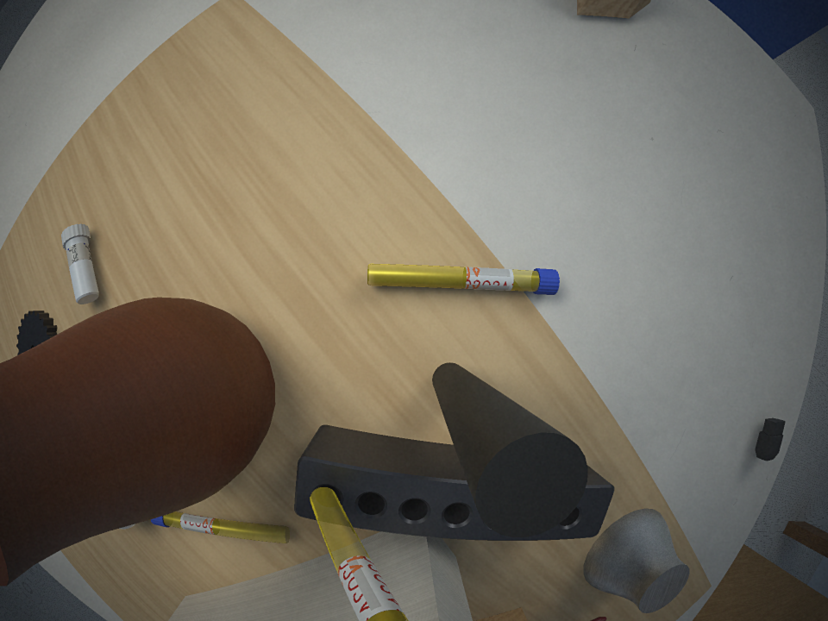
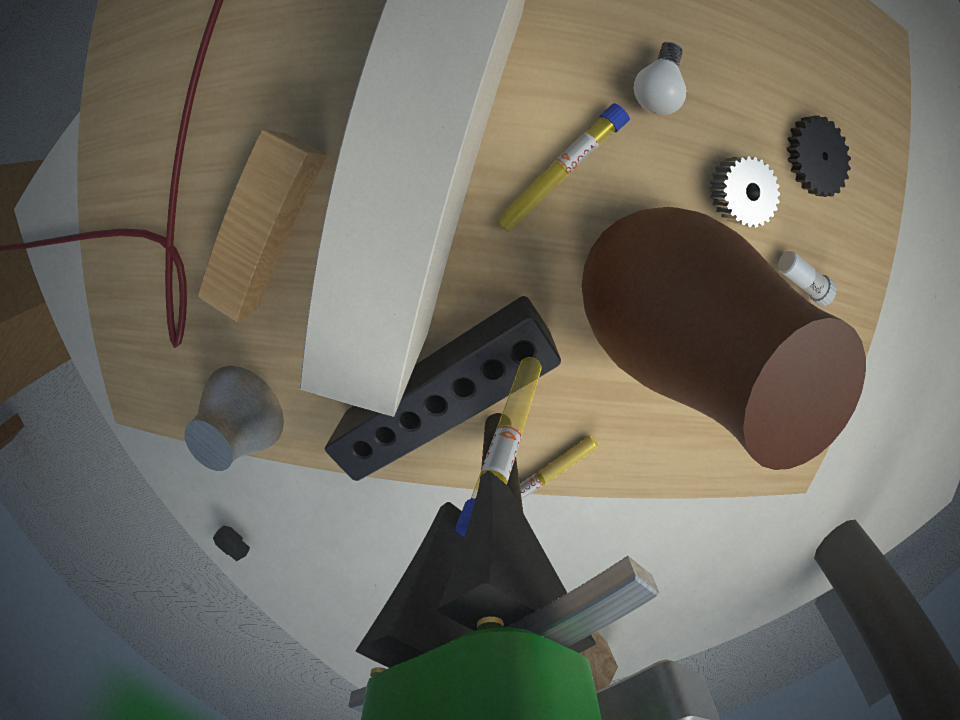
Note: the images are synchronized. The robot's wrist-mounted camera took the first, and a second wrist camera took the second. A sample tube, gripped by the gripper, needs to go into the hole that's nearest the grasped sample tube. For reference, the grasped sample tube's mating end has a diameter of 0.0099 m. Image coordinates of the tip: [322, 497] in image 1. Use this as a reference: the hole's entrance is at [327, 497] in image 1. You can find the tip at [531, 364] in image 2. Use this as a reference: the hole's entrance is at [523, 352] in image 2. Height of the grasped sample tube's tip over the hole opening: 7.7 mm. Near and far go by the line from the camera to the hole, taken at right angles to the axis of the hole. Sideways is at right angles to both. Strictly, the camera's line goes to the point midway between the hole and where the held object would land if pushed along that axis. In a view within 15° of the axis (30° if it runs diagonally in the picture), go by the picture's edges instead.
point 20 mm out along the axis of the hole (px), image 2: [526, 369]
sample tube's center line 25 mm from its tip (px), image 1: [338, 533]
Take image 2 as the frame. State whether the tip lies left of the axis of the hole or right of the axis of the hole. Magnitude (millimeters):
2.4 mm right
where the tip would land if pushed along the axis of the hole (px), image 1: [326, 488]
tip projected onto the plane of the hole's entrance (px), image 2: [529, 358]
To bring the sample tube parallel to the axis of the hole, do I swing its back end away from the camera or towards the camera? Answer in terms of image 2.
towards
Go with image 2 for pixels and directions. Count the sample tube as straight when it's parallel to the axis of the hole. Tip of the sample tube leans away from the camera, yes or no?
No
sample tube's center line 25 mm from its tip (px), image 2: [519, 401]
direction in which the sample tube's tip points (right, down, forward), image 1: [-0.41, 0.00, 0.91]
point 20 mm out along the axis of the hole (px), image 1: [318, 524]
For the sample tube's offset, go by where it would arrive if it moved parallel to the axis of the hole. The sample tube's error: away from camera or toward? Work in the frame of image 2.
Away from the camera.
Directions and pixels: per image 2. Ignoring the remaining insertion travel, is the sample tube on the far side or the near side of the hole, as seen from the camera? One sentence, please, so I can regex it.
It is on the far side.
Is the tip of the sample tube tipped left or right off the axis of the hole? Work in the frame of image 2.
right
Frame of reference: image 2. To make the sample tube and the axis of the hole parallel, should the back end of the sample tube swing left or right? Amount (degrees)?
18° right
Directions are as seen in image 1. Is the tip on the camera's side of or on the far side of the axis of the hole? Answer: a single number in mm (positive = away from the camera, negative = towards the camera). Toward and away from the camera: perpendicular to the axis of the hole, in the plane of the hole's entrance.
-4.0
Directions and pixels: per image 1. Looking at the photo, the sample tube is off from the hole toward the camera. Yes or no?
Yes
